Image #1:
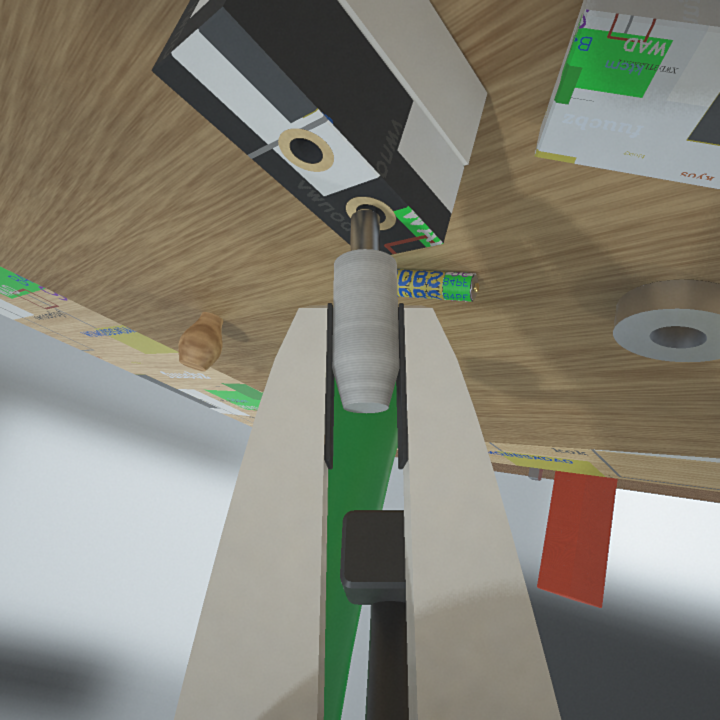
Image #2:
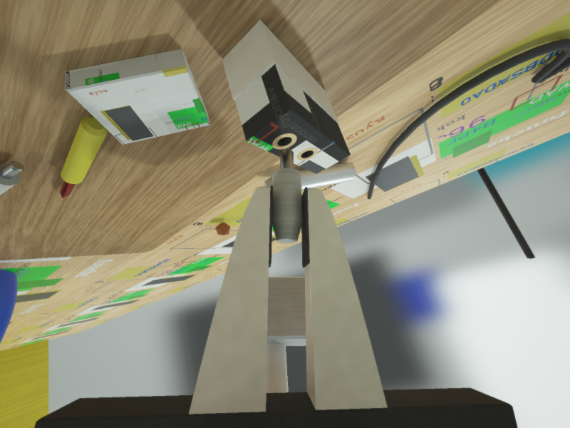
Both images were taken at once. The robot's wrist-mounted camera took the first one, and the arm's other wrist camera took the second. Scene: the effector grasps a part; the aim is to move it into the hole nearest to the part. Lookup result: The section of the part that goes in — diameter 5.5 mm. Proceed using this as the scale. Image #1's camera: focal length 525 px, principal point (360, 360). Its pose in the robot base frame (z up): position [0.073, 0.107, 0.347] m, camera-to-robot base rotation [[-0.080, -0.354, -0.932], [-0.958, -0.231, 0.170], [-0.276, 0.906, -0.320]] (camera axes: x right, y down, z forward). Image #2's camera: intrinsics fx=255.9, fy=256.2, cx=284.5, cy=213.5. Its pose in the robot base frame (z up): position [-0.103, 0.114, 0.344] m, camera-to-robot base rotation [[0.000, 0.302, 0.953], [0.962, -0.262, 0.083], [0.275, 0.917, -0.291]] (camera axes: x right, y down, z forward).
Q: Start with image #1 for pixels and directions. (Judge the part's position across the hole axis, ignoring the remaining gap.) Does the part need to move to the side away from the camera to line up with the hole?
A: Yes
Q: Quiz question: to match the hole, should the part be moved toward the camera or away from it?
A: Away from it
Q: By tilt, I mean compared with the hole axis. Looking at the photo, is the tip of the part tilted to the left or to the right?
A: To the left.
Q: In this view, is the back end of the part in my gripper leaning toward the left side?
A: No
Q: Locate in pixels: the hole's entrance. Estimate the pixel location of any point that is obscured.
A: (370, 214)
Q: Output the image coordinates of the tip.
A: (365, 214)
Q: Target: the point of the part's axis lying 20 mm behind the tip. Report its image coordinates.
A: (365, 310)
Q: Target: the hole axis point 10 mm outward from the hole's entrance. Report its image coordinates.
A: (356, 256)
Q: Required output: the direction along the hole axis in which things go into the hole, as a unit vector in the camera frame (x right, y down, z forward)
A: [0.28, -0.91, 0.32]
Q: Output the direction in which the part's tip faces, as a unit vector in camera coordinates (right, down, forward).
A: [0.00, -0.94, 0.33]
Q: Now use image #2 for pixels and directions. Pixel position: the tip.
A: (286, 151)
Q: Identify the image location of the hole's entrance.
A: (284, 141)
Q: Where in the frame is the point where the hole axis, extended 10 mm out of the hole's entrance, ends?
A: (291, 162)
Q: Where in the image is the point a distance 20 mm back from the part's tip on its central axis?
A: (286, 195)
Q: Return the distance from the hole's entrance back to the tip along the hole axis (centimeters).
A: 0.26
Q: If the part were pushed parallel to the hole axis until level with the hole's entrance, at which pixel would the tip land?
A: (285, 145)
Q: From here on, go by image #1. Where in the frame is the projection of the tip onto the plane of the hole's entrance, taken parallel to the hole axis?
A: (368, 203)
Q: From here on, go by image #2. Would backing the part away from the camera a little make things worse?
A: Yes
